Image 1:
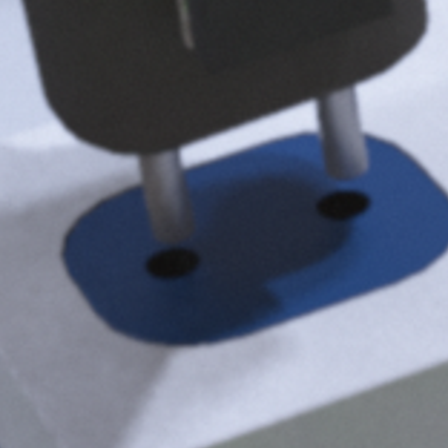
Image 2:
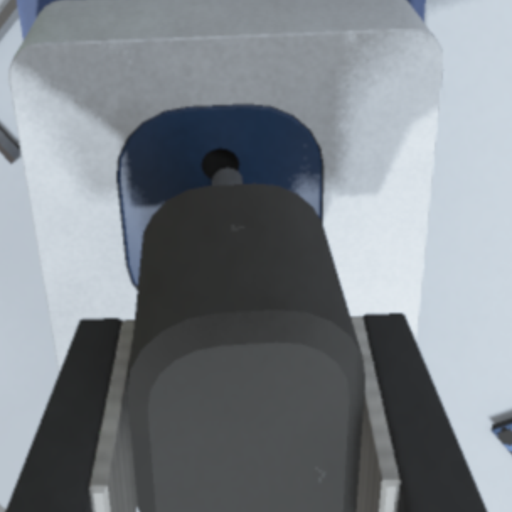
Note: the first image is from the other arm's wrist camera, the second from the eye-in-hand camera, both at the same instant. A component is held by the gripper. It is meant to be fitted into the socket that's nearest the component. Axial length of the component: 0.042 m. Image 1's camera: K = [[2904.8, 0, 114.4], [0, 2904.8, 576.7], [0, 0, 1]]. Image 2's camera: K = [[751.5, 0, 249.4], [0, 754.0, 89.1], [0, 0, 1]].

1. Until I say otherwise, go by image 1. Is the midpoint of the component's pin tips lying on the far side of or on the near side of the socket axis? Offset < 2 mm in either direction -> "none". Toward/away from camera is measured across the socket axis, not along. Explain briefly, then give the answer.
Image 1: tip at (261, 203), socket at (258, 233)
Image 2: tip at (228, 234), socket at (222, 218)
Let g be the gap along the axis, d the offset away from image 1's camera, and s the offset to the right in image 1
s ≈ 0.7 mm
In image 1 it looks 3.0 mm out along the axis: 0.83 g + 0.56 d = 3.0
In image 2 it looks 0.8 mm across the axis (right is positive): 0.94 d - 0.33 s = 0.8
Solving: g = 2.9 mm, d = 1.1 mm
So: none
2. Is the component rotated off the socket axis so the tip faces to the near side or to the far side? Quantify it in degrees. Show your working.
If it were straight, the component would be seen about 57° from end-on
It's seen about 57° from end-on
Its back end leans 57 - 57 = 0°
So: 0 degrees
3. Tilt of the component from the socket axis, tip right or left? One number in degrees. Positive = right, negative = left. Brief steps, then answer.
Tip at (261, 203)
10 mm back along its center line: (246, 119)
If it were straight, that would be at (250, 118)
The difference has a component of 4.0 px left
At about 10.14 px/mm, that's 4.0 / 10.14 = 0.4 mm
Its back end leans asin(0.4 / 10) = 2° that way, so its tip points right
So: 2
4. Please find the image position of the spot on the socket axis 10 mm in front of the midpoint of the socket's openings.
(247, 150)
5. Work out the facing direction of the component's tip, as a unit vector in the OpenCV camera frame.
[0.18, 0.75, 0.64]
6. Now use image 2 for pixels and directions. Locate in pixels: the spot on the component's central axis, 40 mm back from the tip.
(248, 456)
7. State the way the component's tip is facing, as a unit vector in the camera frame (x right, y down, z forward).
[-0.08, -0.39, 0.92]
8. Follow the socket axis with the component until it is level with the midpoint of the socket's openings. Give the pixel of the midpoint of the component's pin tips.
(227, 223)
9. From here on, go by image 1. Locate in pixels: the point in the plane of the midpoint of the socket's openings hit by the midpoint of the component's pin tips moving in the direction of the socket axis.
(264, 227)
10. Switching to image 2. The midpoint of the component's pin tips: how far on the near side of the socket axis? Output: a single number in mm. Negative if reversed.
-1.0
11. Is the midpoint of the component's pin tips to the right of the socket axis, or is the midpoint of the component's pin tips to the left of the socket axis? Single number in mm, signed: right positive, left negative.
0.8
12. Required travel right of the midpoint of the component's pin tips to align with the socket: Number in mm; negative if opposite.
-0.8
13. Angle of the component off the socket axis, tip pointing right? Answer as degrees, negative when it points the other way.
-1
